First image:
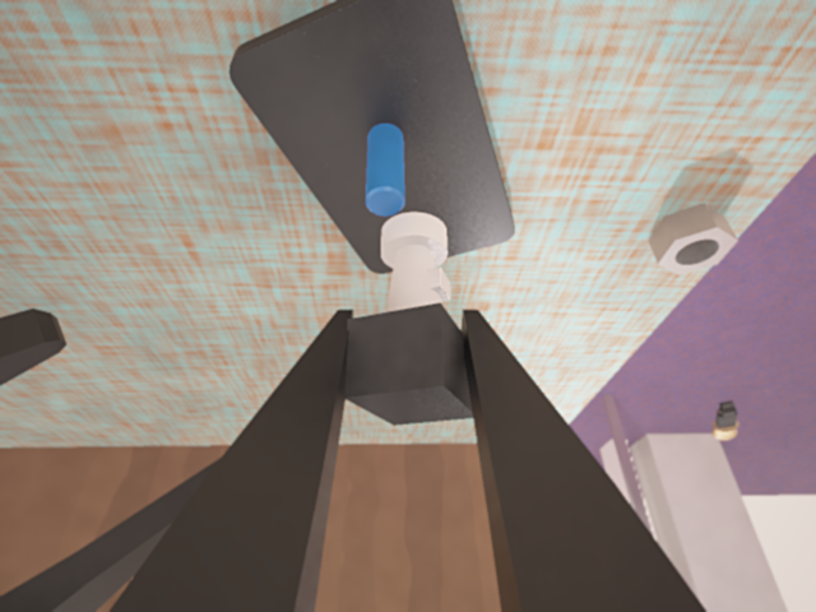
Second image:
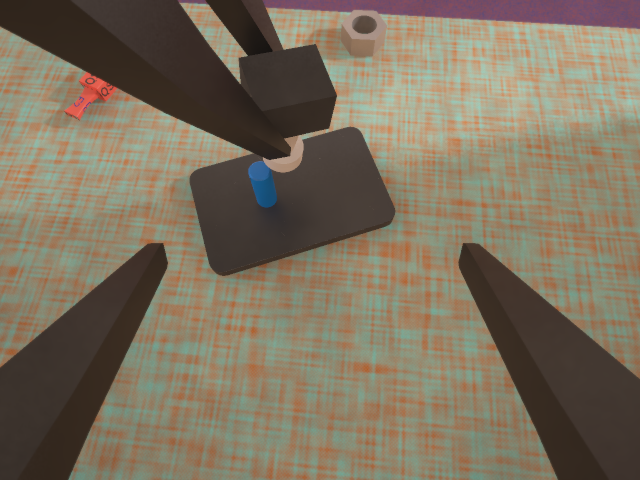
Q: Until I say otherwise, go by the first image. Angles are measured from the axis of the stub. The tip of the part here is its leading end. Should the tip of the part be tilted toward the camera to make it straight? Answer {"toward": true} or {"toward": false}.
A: {"toward": false}

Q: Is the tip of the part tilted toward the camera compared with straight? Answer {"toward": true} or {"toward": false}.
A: {"toward": true}

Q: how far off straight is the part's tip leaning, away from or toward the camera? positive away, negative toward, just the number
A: -7.2°

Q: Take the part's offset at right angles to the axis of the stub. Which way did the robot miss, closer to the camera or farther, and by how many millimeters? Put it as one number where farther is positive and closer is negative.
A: +11 mm

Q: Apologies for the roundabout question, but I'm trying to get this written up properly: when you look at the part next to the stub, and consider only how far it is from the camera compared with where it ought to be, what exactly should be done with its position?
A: Move it closer to the camera

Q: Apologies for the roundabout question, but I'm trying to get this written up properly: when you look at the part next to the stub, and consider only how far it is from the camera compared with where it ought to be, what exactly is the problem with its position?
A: It's too far from the camera

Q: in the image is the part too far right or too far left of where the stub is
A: too far right

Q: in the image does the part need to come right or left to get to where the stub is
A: left

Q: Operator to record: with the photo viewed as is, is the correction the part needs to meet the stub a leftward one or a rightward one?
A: Leftward
